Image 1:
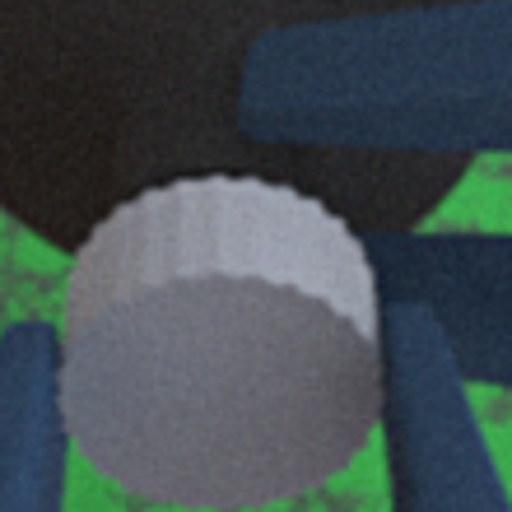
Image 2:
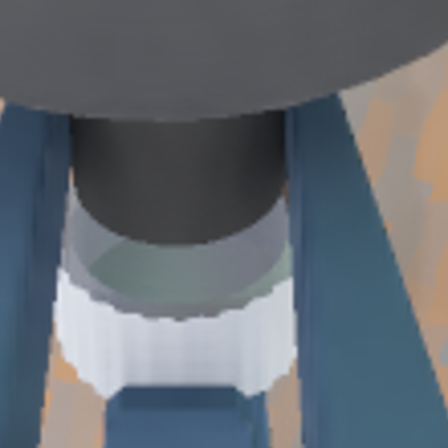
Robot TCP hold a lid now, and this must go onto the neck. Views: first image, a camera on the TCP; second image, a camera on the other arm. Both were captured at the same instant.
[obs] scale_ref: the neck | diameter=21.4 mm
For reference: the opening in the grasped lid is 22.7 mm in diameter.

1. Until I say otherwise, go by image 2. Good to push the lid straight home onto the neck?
Yes. It's lined up and straight, so guide it straight on.
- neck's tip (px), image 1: [221, 256]
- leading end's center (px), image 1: [221, 299]
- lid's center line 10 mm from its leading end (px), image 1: [221, 379]
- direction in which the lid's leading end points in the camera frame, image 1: [-0.03, -0.55, 0.84]
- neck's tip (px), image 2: [179, 174]
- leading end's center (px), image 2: [180, 222]
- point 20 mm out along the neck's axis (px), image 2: [184, 323]
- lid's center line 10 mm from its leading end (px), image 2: [182, 295]
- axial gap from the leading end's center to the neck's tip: 6.1 mm
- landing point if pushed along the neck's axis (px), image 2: [178, 174]
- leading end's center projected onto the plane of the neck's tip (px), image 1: [221, 255]

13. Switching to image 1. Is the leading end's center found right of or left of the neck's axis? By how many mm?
0.0 mm

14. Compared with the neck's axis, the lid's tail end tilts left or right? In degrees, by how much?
0°
